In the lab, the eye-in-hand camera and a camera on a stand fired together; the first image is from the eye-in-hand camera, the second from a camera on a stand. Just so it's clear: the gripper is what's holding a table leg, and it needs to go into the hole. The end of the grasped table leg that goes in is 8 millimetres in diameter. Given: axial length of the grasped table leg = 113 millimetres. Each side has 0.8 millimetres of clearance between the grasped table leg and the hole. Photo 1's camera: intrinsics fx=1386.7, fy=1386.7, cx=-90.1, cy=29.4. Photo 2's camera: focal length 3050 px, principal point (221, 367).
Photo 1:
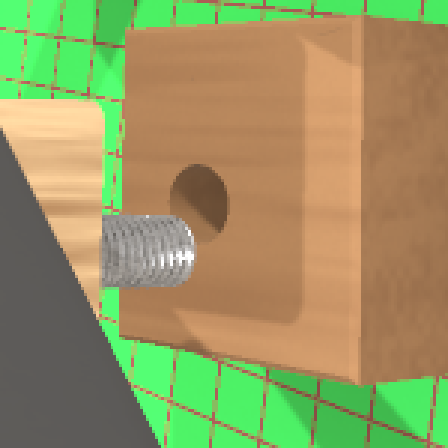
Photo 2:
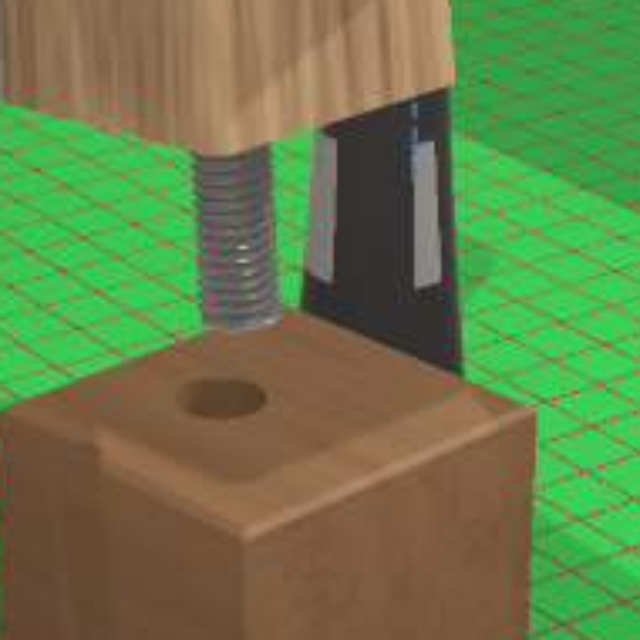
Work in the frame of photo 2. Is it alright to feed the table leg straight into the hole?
Not yet. Tilt the table leg's tail end 3° right and 4° closer to the camera, pivoting on its leading end. Move the table leg 2.1 mm left and 9.0 mm farther from the camera. Then guide it straight in.
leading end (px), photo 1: (173, 250)
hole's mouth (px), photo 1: (198, 204)
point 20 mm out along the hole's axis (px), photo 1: (75, 204)
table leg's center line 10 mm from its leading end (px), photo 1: (102, 251)
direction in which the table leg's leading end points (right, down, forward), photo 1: [0.86, 0.08, 0.51]
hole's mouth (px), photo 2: (219, 398)
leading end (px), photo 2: (240, 319)
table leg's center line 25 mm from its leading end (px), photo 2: (226, 65)
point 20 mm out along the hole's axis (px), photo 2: (218, 211)
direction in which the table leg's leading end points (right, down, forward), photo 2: [0.05, 0.93, 0.35]
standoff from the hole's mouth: 12.5 mm
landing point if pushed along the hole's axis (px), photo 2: (240, 437)
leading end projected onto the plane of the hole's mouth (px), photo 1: (249, 248)
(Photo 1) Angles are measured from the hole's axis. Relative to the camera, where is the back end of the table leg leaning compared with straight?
Away from the camera
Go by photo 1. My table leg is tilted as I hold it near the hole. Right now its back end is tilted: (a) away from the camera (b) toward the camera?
a
